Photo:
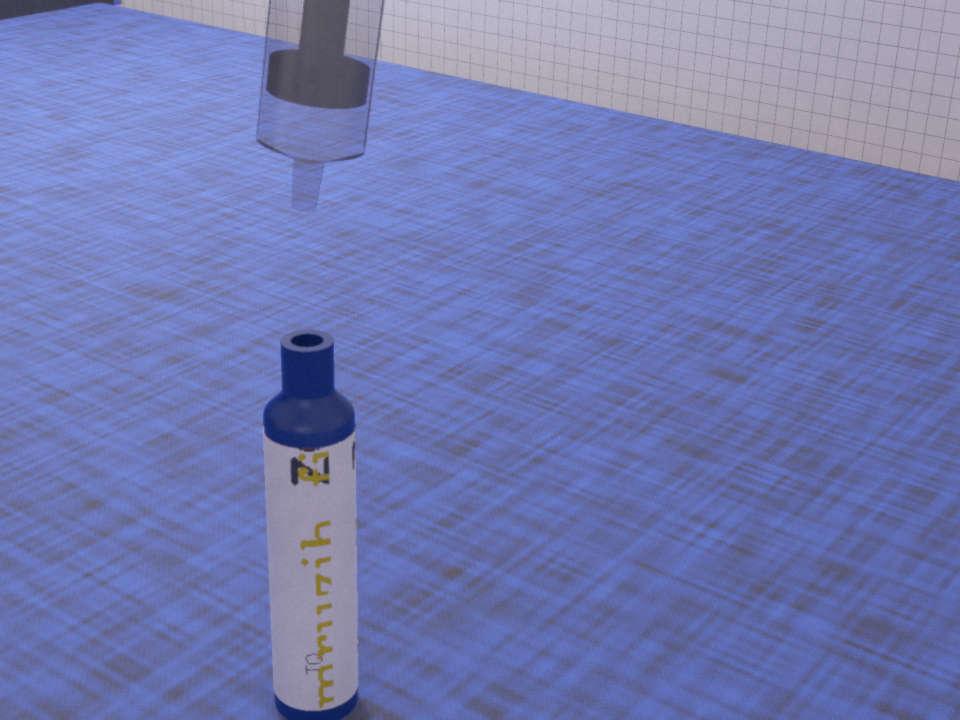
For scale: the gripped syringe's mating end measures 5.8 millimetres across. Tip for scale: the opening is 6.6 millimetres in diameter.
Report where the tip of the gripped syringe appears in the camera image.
[303, 207]

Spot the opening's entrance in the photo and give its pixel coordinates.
[307, 340]

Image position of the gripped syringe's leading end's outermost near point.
[303, 211]

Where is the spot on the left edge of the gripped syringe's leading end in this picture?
[291, 206]

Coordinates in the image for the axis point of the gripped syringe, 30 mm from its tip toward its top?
[321, 49]

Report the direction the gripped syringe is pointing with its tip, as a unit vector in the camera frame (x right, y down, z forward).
[-0.16, 0.90, 0.40]

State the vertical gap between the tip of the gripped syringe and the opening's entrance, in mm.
27 mm

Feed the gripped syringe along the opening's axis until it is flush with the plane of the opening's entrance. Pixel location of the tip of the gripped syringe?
[307, 340]

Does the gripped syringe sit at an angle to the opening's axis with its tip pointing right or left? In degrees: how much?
left, 8 degrees

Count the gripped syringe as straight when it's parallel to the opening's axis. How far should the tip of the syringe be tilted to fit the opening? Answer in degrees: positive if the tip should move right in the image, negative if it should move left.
+8°
